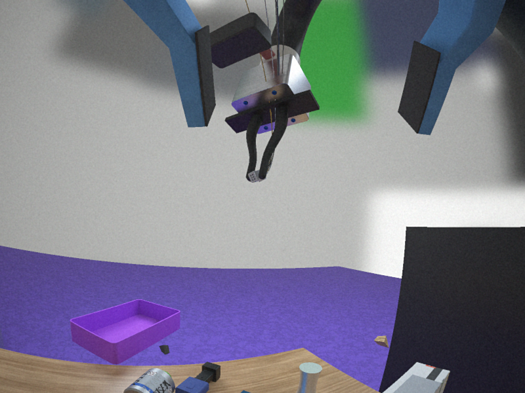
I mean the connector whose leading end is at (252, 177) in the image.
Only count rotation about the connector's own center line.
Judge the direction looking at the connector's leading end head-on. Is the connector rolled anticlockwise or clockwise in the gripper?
anticlockwise

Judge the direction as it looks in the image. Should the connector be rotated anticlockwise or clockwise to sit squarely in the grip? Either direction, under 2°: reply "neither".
clockwise
